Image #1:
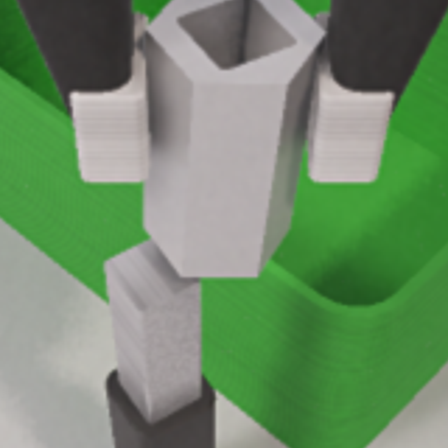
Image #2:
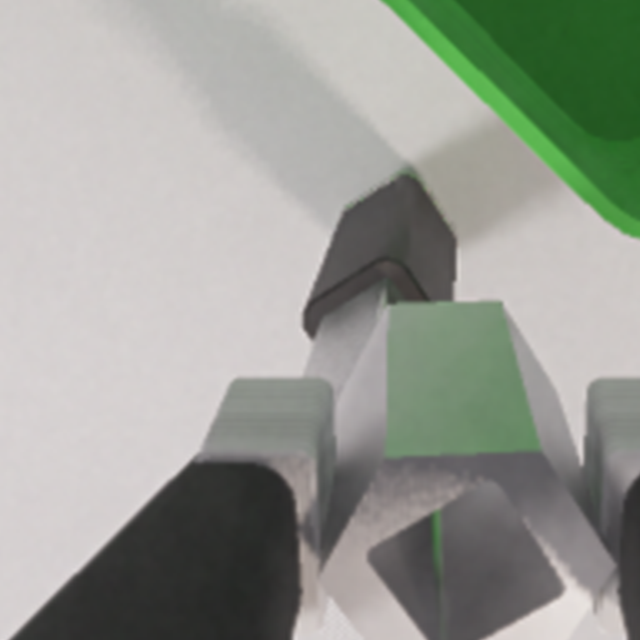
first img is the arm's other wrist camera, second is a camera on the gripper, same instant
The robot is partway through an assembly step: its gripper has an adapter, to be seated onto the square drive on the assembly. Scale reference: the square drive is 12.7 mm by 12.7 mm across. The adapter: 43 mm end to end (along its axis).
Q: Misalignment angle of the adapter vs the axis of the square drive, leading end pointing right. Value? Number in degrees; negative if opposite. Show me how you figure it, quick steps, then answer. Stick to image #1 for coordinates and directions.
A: Leading end at (216, 228)
30 mm back along its center line: (229, 99)
If it were straight, that would be at (218, 100)
The difference has a component of 11.0 px right
At about 6.59 px/mm, that's 11.0 / 6.59 = 1.7 mm
Its back end leans asin(1.7 / 30) = 3° that way, so its leading end points left
=> -3

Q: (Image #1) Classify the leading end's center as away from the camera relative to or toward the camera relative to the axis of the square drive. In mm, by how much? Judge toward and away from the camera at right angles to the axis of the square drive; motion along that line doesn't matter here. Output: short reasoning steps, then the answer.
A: Image #1: leading end at (216, 228), square drive at (152, 271)
Image #2: leading end at (447, 393), square drive at (355, 437)
Let g be the gap along the axis, d the offset away from image #1's camera, and s the offset to the right in image #1
s ≈ 11.4 mm
In image #1 it looks 6.7 mm out along the axis: 0.61 g + 0.79 d - 0.04 s = 6.7
In image #2 it looks -7.2 mm out along the axis: 0.41 g - 0.88 d - 0.23 s = -7.2
Solving: g = 3.1 mm, d = 6.7 mm
=> away, 6.7 mm

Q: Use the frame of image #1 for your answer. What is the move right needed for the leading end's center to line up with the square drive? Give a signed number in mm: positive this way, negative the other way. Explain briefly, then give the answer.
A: Leading end at (216, 228), square drive at (152, 271)
Gap along the axis ≈ 3.1 mm
Pushed straight on, it lands at (216, 239)
Its miss has a component of 65.0 px right
Scale that way ≈ 5.69 px/mm
Offset = 65.0 / 5.69 = 11.4 mm
=> -11.4
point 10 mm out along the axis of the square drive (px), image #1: (149, 234)
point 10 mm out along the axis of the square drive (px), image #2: (348, 472)
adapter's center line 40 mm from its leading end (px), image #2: (465, 557)
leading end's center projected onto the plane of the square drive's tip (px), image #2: (447, 383)
